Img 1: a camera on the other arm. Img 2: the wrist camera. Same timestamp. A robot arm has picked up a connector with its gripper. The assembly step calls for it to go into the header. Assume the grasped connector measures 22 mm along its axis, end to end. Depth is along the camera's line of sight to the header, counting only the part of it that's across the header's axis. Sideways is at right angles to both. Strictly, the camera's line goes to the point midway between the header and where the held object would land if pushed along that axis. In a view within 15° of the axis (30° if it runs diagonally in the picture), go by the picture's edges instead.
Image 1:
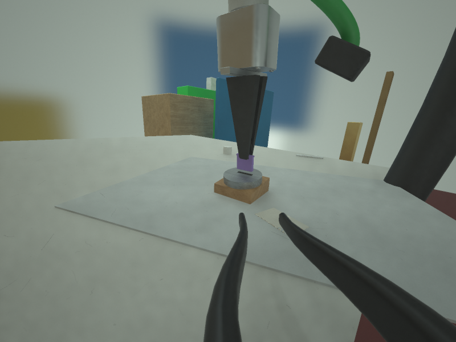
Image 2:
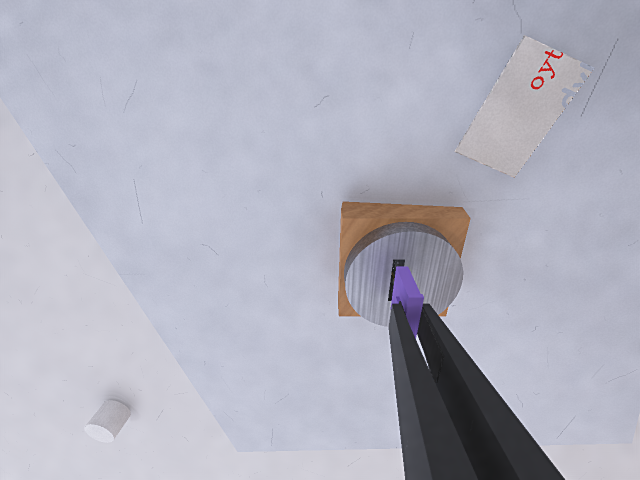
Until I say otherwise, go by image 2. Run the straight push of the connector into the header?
Yes. It's lined up and straight, so guide it straight in.
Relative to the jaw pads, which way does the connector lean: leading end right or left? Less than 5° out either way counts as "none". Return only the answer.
none
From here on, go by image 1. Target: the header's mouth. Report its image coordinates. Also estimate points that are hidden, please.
(244, 173)
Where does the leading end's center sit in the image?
(244, 169)
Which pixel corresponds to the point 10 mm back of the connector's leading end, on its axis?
(245, 163)
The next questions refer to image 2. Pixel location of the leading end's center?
(398, 288)
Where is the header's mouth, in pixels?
(396, 281)
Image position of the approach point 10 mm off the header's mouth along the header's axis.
(401, 294)
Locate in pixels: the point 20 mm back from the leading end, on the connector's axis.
(410, 319)
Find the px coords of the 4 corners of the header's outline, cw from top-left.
(393, 259), (405, 259), (398, 301), (387, 301)
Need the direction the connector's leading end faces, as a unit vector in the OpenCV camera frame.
[0.00, -0.47, 0.88]
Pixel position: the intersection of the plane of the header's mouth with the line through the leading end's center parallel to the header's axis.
(396, 281)
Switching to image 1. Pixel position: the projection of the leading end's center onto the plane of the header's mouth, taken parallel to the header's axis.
(244, 173)
